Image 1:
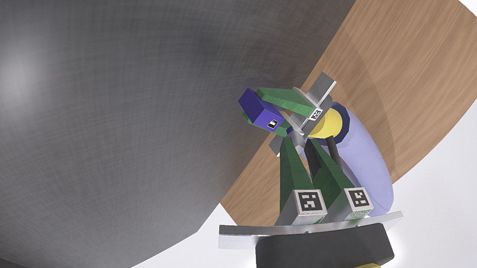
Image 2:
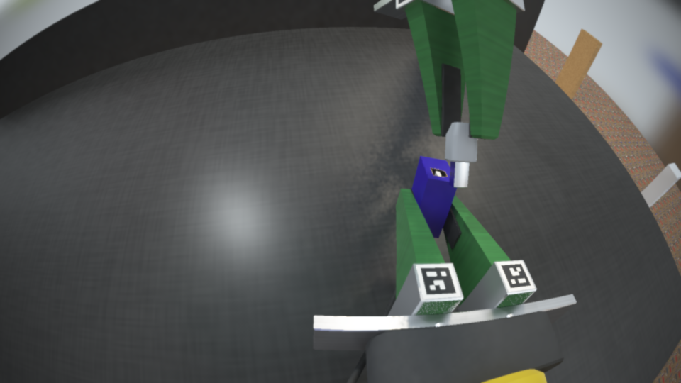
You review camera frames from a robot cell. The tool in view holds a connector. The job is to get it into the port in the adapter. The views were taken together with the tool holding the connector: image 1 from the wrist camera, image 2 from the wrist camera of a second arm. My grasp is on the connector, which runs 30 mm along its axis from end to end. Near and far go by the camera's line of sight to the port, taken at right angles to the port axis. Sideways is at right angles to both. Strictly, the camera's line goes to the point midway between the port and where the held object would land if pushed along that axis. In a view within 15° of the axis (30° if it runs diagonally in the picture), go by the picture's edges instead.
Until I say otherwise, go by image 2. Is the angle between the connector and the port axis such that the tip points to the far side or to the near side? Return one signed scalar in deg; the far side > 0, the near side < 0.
-16
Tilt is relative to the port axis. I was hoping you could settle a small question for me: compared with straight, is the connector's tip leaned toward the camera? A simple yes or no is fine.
Yes
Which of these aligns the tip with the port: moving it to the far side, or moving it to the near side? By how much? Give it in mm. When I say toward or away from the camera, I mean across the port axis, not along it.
far side, 18 mm
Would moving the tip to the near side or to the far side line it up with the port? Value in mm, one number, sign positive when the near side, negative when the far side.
-18
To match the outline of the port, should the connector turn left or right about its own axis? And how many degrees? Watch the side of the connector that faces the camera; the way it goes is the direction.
Hard to tell from this view: somewhere between 10 degrees left and 19 degrees right. I'd look again from closer, or from another side.
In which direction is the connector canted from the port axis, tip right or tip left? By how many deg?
right, 13 degrees
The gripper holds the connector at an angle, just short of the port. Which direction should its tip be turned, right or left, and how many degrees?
Left, 13 degrees
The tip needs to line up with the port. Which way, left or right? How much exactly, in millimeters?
left, 12 mm
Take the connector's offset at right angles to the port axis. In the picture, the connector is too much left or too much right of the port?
Too much right
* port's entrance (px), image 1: (273, 123)
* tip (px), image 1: (291, 129)
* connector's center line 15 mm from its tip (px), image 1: (294, 139)
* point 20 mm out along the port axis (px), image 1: (283, 138)
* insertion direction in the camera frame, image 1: [-0.35, -0.65, 0.68]
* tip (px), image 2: (458, 186)
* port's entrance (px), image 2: (439, 172)
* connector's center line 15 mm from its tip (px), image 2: (460, 154)
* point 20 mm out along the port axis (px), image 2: (448, 138)
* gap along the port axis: 4 mm
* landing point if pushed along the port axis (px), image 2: (455, 193)
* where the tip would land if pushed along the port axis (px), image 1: (289, 126)
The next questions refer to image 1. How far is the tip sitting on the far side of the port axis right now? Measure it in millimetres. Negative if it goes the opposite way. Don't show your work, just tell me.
19
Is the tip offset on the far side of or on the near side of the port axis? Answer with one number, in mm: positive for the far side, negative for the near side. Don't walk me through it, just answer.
19
